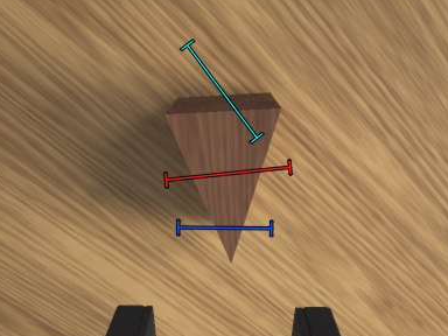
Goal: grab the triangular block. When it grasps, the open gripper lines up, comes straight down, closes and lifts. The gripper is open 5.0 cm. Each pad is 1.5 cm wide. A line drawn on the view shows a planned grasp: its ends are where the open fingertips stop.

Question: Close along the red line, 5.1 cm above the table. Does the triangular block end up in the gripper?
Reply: No
